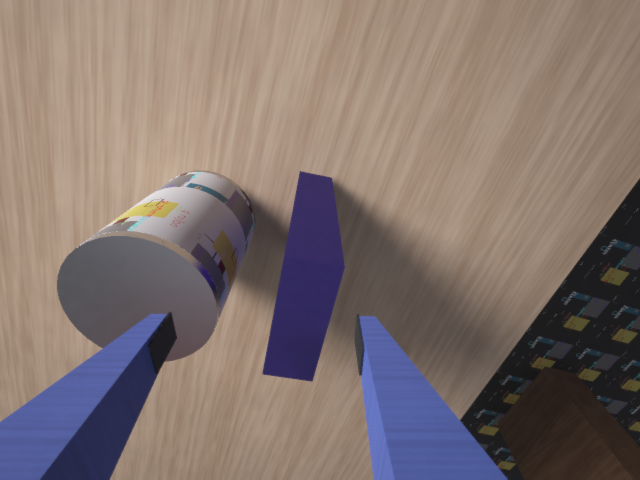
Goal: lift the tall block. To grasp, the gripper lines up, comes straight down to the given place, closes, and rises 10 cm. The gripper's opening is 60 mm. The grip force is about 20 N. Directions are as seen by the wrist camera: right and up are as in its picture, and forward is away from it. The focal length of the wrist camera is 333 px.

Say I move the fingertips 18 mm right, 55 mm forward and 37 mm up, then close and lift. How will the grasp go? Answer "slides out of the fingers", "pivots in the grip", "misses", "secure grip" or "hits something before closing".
secure grip

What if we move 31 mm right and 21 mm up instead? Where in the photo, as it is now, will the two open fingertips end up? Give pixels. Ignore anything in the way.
[266, 261] and [446, 263]

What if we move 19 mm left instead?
[116, 325] and [297, 327]
